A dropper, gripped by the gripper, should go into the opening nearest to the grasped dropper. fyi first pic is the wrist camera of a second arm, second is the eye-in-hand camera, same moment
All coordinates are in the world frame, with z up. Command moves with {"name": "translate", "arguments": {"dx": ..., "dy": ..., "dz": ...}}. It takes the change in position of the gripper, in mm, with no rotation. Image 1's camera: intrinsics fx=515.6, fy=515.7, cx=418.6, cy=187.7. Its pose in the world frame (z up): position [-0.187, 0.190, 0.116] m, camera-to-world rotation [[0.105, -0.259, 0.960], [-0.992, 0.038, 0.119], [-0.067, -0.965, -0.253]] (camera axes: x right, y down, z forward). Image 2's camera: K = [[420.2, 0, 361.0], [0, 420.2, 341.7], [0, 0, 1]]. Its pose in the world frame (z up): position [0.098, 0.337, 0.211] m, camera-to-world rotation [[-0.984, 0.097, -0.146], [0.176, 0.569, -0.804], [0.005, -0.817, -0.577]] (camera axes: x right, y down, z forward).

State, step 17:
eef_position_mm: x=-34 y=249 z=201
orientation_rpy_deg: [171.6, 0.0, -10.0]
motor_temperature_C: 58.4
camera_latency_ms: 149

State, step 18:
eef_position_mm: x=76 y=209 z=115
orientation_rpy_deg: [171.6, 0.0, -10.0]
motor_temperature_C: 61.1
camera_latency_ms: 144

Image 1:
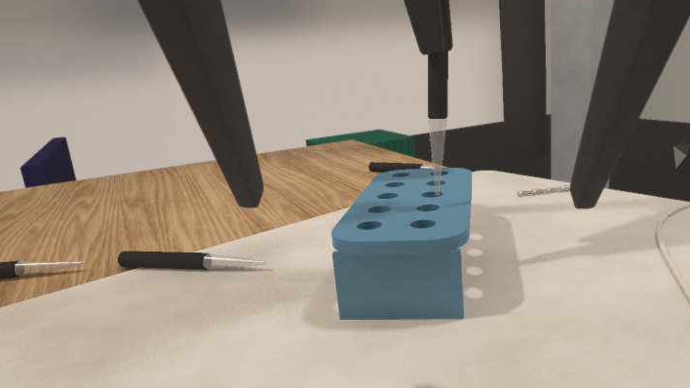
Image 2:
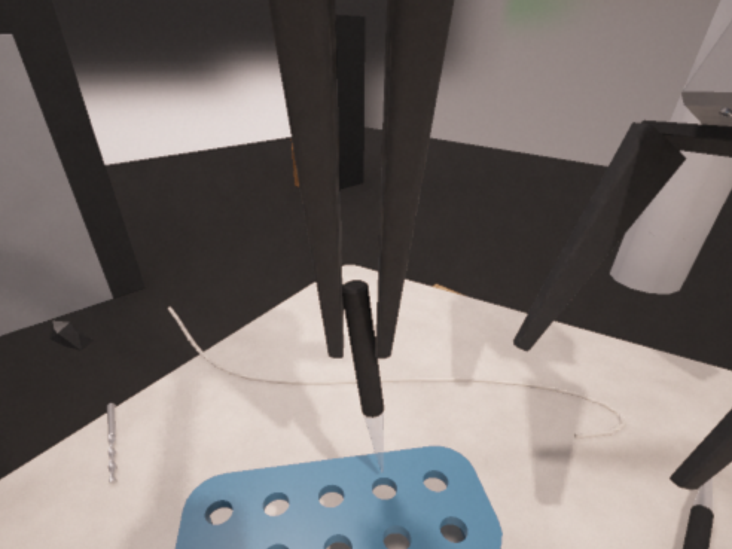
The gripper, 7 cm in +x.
{"name": "translate", "arguments": {"dx": 70, "dy": 0, "dz": 0}}
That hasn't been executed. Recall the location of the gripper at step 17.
x=-34 y=249 z=201
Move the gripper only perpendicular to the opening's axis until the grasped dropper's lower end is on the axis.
{"name": "translate", "arguments": {"dx": 0, "dy": 5, "dz": 0}}
